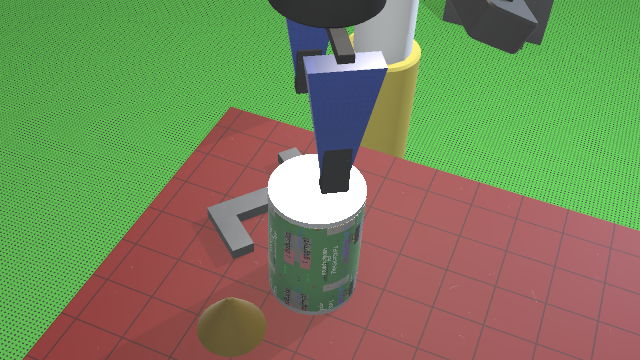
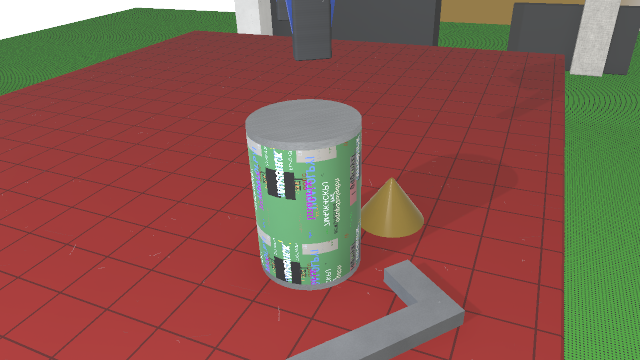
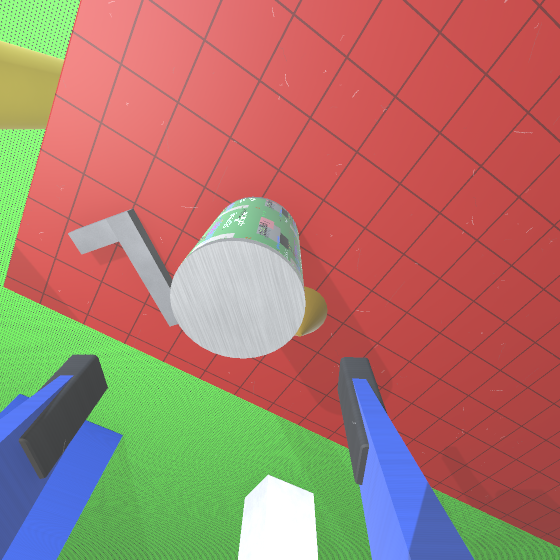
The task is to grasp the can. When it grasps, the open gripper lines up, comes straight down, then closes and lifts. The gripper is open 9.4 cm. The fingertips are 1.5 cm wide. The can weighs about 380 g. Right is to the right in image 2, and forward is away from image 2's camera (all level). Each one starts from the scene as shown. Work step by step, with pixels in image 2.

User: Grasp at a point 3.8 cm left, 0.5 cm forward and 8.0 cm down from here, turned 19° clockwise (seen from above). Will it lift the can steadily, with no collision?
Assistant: Open fingertips: (227, 190) and (269, 128)
Their height above the table: 8.2 cm
Way in: clear.
The fingers overlap it by 2.8 cm from their tips.
They meet a corner or a slope.
That's too steep for friction to hold.
Answer: No

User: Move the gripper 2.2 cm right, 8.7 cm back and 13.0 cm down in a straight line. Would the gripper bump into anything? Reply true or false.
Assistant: Path of the gripper's tip: (299, 34) to (346, 304)
Height above the table: 16.2 cm to 3.3 cm
After 6.4 cm, a finger hits the can at (294, 113).
Answer: true

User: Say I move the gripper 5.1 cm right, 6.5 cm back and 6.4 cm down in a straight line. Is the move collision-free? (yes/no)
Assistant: Path of the gripper's tip: (299, 34) to (398, 182)
Height above the table: 16.2 cm to 9.8 cm
After 8.5 cm, a finger hits the can at (360, 114).
Answer: no

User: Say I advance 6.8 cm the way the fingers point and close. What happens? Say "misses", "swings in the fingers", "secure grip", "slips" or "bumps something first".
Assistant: Open fingertips: (297, 115) and (316, 174)
Their height above the table: 9.4 cm
Way in: clear.
The fingers overlap it by 1.6 cm from their tips.
Width at the pads: 7.3 cm
Once gripped, the pads press on it head-on.
Weight: about 380 g
Center of mass: (307, 193), 0.1 cm horizontally from the middle of where it's gripped
The pads can hold that.
Answer: secure grip

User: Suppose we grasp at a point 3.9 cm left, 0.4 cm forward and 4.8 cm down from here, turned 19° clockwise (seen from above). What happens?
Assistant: Open fingertips: (216, 142) and (263, 89)
Their height above the table: 11.4 cm
Way in: clear.
Between the pads: nothing. They close 0.4 cm short of it.
Answer: The fingers miss it, and close on air.

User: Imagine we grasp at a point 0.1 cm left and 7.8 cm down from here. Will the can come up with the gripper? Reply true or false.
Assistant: Open fingertips: (297, 127) and (315, 188)
Their height above the table: 8.4 cm
Way in: clear.
The fingers overlap it by 2.6 cm from their tips.
Width at the pads: 7.3 cm
Once gripped, the pads press on it head-on.
Weight: about 380 g
Center of mass: (307, 193), 0.0 cm horizontally from the middle of where it's gripped
The pads can hold that.
Answer: true

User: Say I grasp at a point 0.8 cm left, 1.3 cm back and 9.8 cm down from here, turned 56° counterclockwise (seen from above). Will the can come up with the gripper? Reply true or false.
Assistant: Open fingertips: (235, 178) and (361, 205)
Their height above the table: 6.4 cm
Way in: clear.
The fingers overlap it by 4.6 cm from their tips.
Width at the pads: 7.2 cm
Once gripped, the pads press on it about 10° from head-on.
Weight: about 380 g
Center of mass: (307, 193), 1.5 cm horizontally from the middle of where it's gripped
The pads can hold that.
Answer: true
